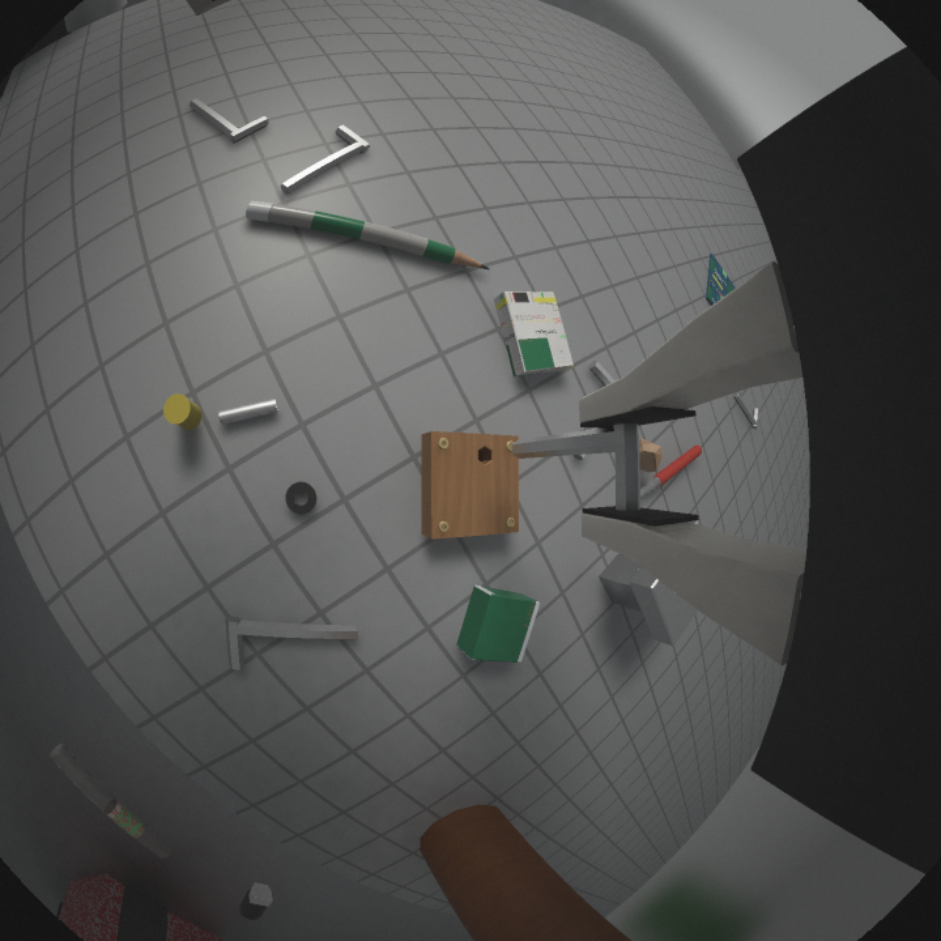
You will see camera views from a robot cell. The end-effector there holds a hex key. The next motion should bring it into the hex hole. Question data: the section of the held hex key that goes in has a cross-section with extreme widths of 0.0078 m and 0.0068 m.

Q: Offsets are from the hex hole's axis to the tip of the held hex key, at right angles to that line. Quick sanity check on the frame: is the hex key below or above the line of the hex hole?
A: Above
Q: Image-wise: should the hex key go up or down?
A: Down
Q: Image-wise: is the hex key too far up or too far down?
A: Too far up
